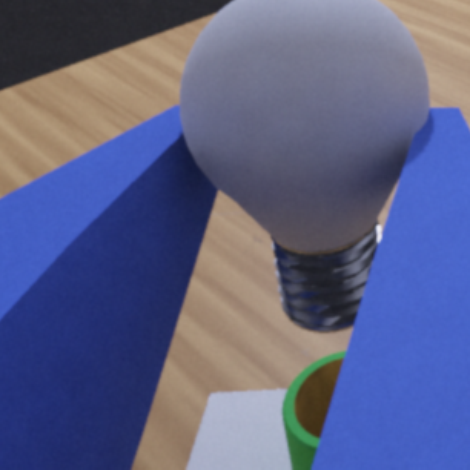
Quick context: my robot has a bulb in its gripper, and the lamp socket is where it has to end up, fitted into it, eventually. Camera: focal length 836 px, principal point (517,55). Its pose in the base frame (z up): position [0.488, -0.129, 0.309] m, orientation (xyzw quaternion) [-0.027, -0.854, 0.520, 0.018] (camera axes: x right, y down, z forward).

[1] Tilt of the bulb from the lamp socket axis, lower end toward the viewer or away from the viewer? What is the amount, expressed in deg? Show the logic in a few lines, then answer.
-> Lower end at (334,297)
30 mm back along its center line: (309,106)
If it were straight, that would be at (309,106)
The difference has a component of 0.3 px away from the viewer
At about 4.2 px/mm, that's 0.3 / 4.2 = 0.1 mm
Its tail end leans asin(0.1 / 30) = 0° that way
Answer: 0°
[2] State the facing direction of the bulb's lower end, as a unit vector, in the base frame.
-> [0.00, 0.00, -1.00]
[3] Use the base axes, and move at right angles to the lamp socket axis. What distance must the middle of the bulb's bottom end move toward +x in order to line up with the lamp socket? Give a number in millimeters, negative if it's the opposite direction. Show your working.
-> Move to the right ≈ -0.1 mm, along [-0.98, -0.21, 0.00]
Move away from the viewer ≈ 0.0 mm, along [0.21, -0.98, 0.00]
x: -0.1 × -0.98 + 0.0 × 0.21 = 0.1 mm
Answer: 0.1
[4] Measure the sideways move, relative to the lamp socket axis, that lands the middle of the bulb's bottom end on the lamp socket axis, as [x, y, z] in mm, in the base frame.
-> [0.1, 0.0, 0.0]
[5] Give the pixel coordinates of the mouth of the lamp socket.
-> (347,396)
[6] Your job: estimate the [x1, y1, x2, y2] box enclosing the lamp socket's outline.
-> [294, 356, 398, 441]
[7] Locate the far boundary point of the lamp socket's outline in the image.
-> (341,357)
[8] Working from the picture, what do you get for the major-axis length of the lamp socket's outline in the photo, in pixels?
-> 108 px
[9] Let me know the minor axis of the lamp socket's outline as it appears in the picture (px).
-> 81 px
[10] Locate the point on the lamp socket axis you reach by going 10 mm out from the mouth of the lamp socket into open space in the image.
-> (340,346)
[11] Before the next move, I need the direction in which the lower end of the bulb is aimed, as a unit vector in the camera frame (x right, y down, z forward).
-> [0.00, 0.89, 0.46]
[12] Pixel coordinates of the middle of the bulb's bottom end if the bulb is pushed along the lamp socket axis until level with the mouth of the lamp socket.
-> (347,396)
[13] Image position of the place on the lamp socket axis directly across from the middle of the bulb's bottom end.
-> (334,298)
